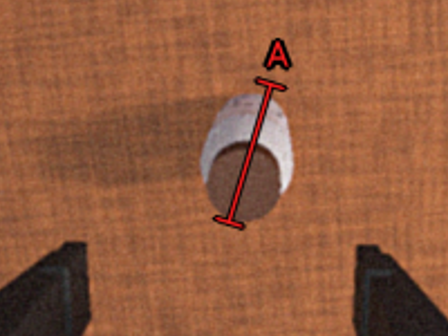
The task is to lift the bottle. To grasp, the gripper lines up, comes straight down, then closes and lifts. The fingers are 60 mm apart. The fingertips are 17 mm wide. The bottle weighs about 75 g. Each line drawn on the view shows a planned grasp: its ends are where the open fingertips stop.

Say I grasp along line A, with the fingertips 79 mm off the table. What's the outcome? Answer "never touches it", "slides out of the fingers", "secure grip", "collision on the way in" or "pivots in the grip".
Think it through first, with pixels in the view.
Open fingertips: (228, 222) and (270, 84)
Way in: clear.
The fingers overlap it by 25 mm from their tips.
Width at the pads: 33 mm
Once gripped, the pads press on it about 20° from head-on.
Weight: about 75 g
Center of mass: (248, 150), 0 mm horizontally from the middle of where it's gripped
The pads can hold that.
Answer: secure grip
